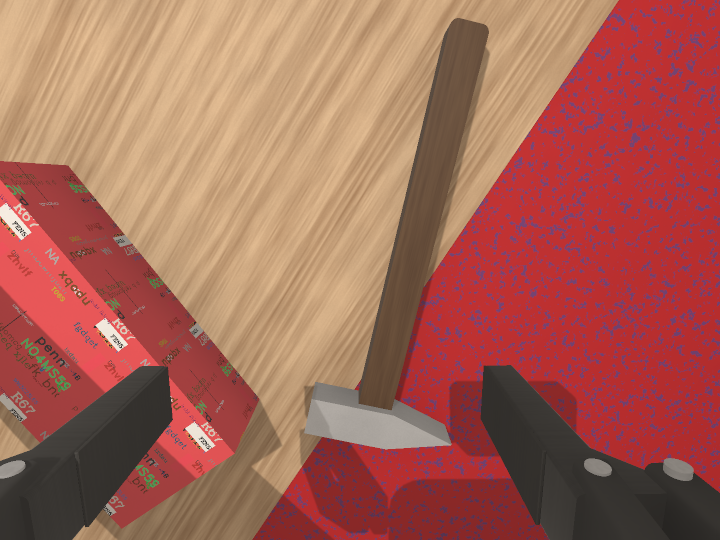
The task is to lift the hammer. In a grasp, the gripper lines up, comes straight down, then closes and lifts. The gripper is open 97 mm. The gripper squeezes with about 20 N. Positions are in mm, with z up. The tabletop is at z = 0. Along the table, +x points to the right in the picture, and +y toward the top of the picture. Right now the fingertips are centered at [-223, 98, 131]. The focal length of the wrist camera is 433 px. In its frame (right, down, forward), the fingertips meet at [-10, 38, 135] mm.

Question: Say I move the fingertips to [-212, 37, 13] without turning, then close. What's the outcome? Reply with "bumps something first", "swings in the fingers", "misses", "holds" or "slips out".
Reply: holds

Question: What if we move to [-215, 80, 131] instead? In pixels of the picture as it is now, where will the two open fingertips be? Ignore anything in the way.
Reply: [200, 447] and [503, 446]

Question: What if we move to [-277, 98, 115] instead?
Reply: [36, 371] and [315, 370]
